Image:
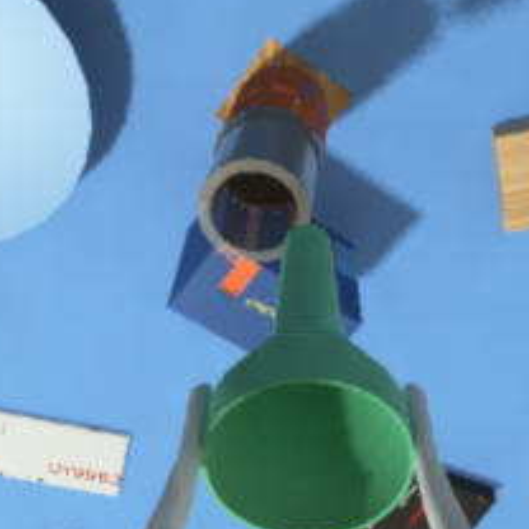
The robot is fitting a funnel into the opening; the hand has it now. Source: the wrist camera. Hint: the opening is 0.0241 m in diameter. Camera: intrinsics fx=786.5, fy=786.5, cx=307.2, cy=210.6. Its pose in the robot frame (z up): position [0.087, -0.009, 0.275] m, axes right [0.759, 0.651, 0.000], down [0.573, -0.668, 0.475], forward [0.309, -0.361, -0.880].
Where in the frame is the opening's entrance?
(253, 212)
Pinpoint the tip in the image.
(307, 244)
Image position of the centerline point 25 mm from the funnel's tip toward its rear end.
(307, 299)
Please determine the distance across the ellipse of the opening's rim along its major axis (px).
90
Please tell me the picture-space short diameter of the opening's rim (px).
80
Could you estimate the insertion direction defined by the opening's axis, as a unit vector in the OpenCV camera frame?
[0.06, -0.44, 0.90]
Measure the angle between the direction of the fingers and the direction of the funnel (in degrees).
0
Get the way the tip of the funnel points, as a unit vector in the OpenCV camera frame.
[0.00, -0.44, 0.90]
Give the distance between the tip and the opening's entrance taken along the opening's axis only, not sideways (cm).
1.62
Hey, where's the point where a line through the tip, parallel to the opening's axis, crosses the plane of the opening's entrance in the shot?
(311, 215)
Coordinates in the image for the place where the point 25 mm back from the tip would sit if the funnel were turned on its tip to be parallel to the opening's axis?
(301, 298)
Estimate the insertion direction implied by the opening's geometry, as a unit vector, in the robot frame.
[0.07, 0.01, -1.00]
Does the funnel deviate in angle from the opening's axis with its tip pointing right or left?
left
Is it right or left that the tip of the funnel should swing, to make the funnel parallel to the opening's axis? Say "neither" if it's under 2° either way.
right
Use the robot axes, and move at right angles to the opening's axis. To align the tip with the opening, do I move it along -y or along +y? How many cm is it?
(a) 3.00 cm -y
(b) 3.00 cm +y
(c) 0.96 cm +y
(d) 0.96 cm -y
d
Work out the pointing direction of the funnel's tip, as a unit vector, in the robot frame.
[0.02, -0.03, -1.00]
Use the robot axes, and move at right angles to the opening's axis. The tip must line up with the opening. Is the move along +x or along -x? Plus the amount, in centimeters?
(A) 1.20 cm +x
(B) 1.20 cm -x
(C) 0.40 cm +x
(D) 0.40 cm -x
B
